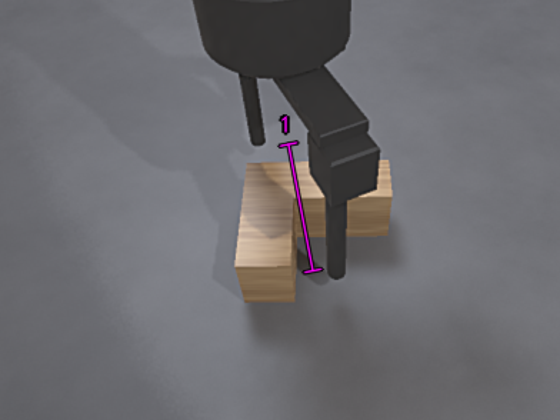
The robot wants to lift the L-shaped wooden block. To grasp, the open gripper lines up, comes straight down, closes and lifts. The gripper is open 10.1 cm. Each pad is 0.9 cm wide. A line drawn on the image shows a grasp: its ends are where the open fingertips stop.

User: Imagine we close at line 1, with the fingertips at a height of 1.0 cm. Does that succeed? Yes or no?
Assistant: Yes
